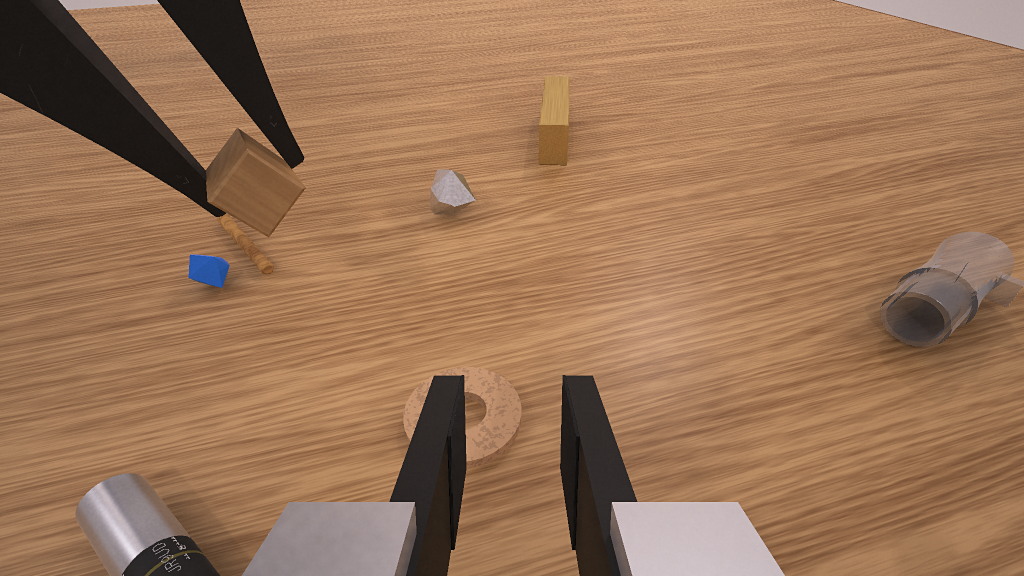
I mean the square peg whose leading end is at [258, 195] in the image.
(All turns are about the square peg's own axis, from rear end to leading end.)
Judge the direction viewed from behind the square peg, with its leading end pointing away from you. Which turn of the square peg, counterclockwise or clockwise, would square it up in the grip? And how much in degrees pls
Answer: Counterclockwise, 18°
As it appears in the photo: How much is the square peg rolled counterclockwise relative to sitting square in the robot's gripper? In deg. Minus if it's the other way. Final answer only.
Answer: 18
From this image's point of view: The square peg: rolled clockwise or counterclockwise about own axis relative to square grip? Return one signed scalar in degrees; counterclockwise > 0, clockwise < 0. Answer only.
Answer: 18
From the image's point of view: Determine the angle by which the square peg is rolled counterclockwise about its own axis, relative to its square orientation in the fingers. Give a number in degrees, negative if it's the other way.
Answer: 18
